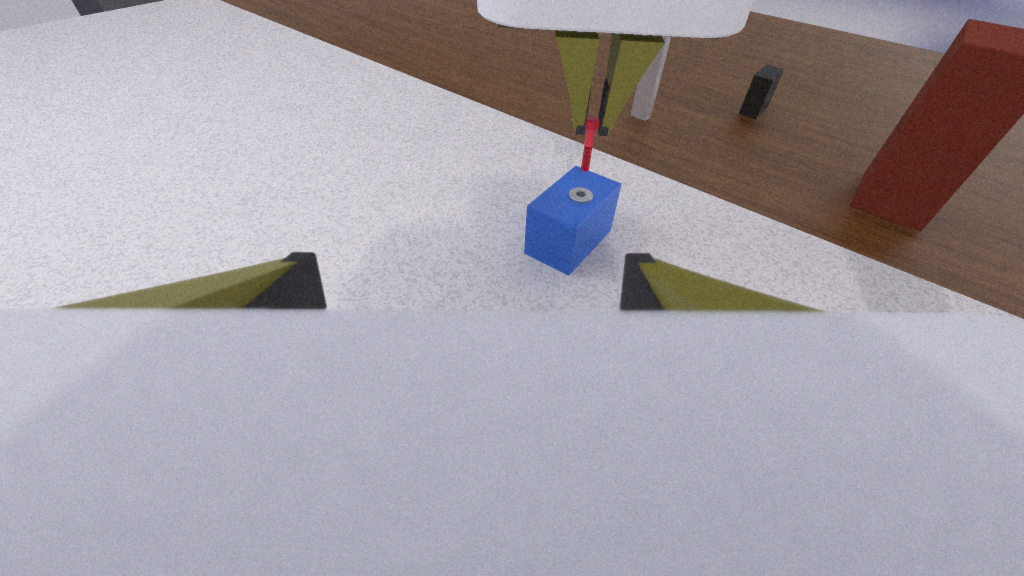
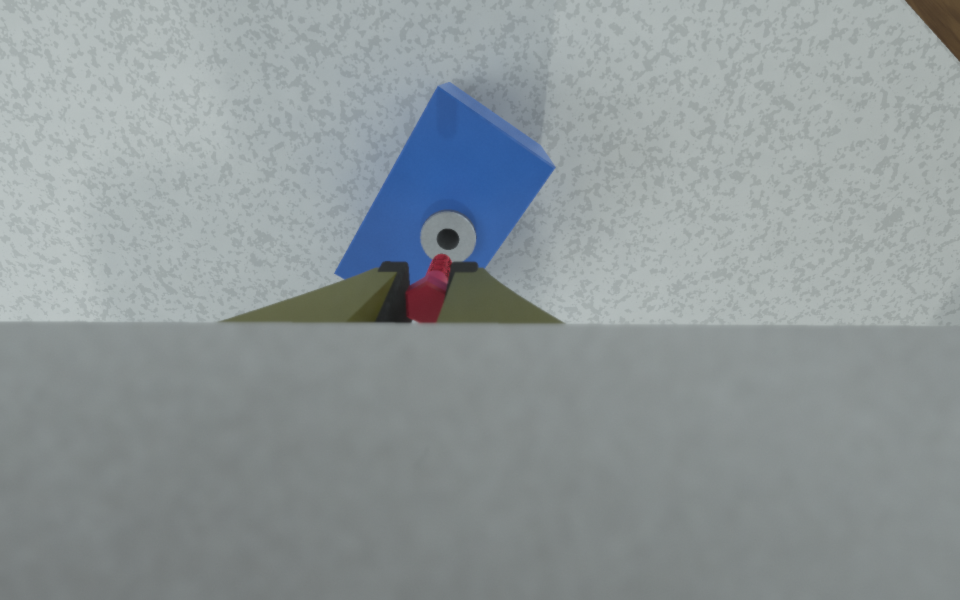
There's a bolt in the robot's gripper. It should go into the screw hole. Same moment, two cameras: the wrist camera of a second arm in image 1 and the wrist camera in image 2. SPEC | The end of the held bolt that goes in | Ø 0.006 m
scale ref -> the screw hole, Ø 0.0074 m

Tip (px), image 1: (584, 170)
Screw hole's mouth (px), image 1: (581, 194)
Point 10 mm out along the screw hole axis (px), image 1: (582, 182)
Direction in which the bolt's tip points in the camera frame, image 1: [-0.05, 0.77, 0.63]
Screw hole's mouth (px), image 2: (447, 239)
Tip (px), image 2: (441, 263)
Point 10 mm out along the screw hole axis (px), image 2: (445, 249)
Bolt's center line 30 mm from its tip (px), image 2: (430, 296)
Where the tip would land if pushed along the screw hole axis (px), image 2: (447, 240)
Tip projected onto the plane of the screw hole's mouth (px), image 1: (580, 194)
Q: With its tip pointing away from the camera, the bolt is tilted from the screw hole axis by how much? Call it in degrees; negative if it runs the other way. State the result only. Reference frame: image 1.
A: -7
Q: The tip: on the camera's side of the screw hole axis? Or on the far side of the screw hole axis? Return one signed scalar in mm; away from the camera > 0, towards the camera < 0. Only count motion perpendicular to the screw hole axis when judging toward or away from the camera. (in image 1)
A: -0.3
